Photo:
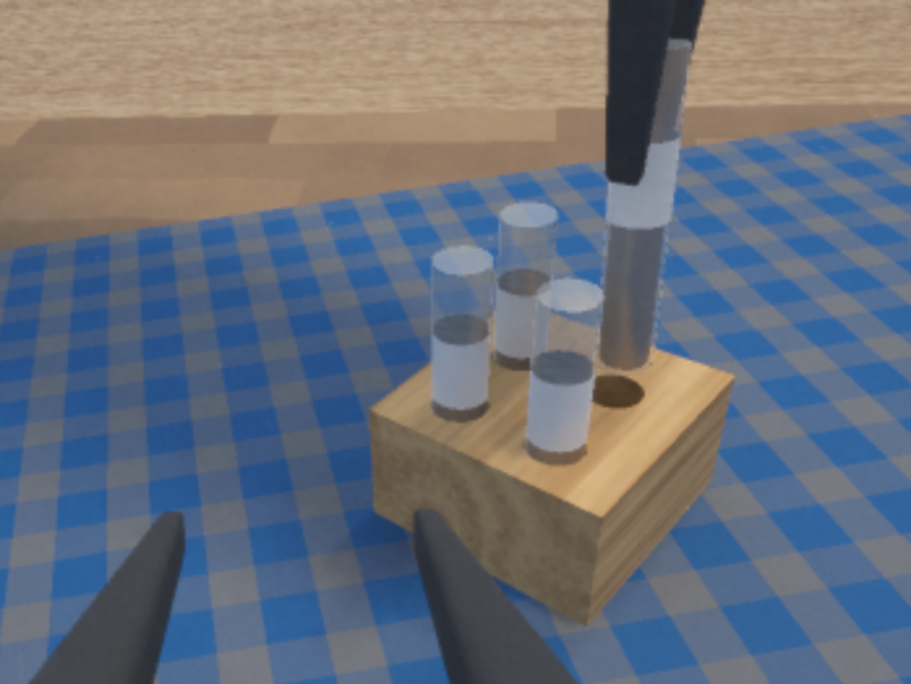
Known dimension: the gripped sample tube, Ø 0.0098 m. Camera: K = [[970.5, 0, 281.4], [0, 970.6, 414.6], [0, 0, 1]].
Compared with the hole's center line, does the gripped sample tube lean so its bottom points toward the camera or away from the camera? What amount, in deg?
Toward, 6°
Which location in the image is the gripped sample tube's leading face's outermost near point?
(621, 375)
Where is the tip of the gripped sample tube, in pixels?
(622, 364)
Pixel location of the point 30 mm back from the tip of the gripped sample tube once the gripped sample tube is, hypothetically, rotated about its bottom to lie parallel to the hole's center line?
(644, 206)
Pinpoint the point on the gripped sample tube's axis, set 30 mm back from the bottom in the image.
(640, 198)
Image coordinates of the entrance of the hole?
(613, 391)
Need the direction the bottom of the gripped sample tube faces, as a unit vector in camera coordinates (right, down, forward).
[0.09, 0.86, 0.51]
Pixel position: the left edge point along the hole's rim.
(583, 387)
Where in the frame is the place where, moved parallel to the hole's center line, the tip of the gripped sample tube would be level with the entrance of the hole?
(618, 392)
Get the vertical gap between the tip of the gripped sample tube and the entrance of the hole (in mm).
6 mm
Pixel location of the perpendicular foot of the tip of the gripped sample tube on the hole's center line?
(617, 363)
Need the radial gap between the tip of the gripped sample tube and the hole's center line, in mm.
1 mm
